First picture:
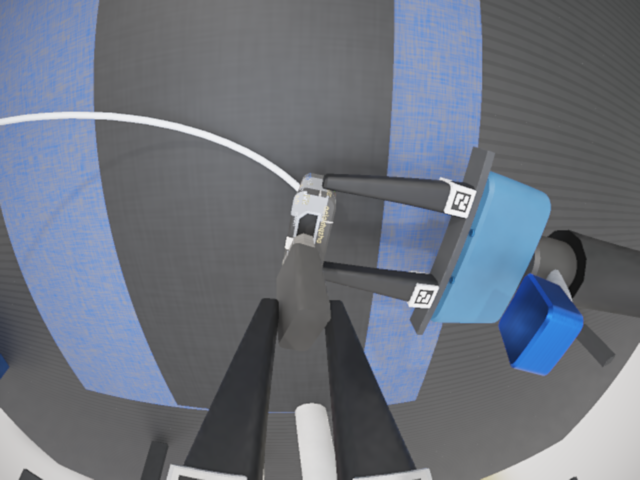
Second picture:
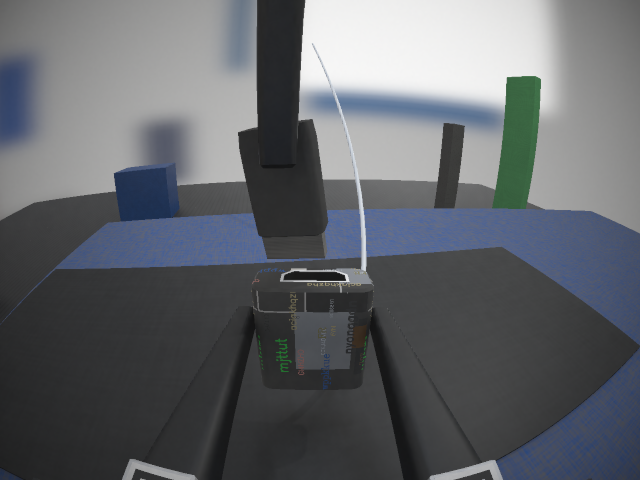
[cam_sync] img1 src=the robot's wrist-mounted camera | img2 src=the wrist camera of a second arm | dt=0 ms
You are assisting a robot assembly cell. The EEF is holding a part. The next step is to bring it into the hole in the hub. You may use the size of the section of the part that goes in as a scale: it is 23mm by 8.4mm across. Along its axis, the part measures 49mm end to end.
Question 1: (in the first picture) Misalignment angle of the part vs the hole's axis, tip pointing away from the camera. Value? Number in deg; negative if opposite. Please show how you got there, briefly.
Tip at [295, 252]
30 mm back along its center line: [299, 295]
If it were straight, that would be at [287, 285]
The difference has a component of 8.6 px farther from the camera
At about 2.02 px/mm, that's 8.6 / 2.02 = 4.3 mm
Its rear end leans asin(4.3 / 30) = 8° that way, so its tip points closer to the camera
So: -8
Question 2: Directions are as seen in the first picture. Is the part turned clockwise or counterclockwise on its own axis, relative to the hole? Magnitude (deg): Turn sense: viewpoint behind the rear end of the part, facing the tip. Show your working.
Across its tip, its midline runs from [287, 249] to [303, 254]
Matched to the hole, that would run from [287, 251] to [304, 253]
So it's rolled about 13° clockwise
So: Clockwise, 13 degrees
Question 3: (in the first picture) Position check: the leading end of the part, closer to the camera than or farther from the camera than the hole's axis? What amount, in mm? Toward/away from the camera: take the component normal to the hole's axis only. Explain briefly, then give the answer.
The first picture: tip at [295, 252], hole at [305, 235]
The second picture: tip at [298, 253], hole at [314, 276]
Let g be the gap along the axis, d the offset away from the first picture's camera, and s the offset to the right in the first picture
s ≈ -2.7 mm
In the first picture it looks 9.3 mm out along the axis: 0.39 g + 0.92 d + 0.02 s = 9.3
In the second picture it looks 8.7 mm out along the axis: 0.92 g + 0.01 d - 0.4 s = 8.7
Solving: g = 8.2 mm, d = 6.7 mm
So: Farther, 6.7 mm
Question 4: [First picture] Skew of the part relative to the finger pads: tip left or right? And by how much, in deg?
Left, 5 degrees
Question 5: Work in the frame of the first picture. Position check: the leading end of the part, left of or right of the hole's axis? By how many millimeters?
Left, 2.7 mm
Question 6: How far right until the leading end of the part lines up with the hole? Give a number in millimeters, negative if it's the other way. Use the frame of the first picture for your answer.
2.7
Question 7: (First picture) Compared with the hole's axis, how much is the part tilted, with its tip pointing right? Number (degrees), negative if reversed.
-11
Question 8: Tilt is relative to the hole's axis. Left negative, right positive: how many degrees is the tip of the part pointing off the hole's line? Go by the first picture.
-11°
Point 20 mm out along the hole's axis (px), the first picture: [301, 252]
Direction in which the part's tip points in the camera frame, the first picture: [-0.12, -0.56, 0.82]
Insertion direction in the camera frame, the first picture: [0.03, -0.40, 0.92]
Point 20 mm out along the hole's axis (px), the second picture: [315, 225]
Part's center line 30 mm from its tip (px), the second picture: [284, 179]
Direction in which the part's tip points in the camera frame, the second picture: [0.13, 0.88, 0.45]
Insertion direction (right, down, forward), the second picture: [-0.02, 0.96, 0.28]
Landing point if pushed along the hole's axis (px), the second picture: [298, 272]
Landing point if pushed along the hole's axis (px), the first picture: [297, 245]
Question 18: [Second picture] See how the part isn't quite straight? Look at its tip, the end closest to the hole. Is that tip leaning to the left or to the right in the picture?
Right
